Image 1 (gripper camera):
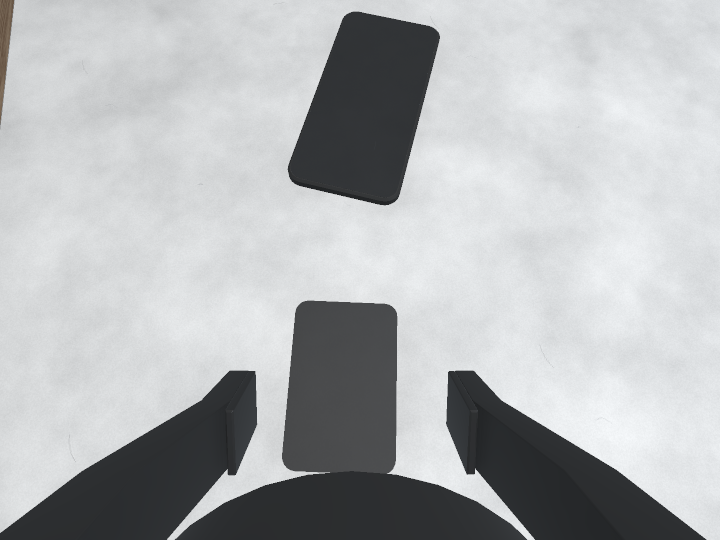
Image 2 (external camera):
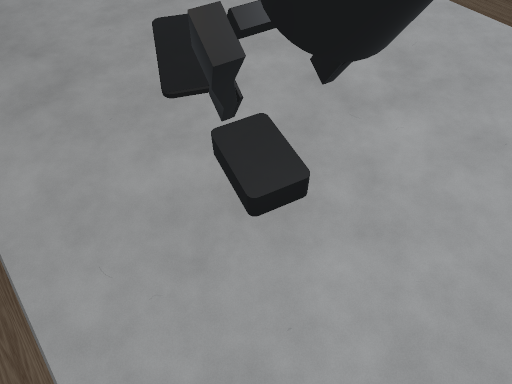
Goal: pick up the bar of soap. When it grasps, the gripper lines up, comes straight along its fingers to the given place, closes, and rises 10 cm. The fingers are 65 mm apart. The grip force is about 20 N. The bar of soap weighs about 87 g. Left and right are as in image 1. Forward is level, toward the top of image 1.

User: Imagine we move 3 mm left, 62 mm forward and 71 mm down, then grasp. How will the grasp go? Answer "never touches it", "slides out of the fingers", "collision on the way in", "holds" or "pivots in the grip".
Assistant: slides out of the fingers
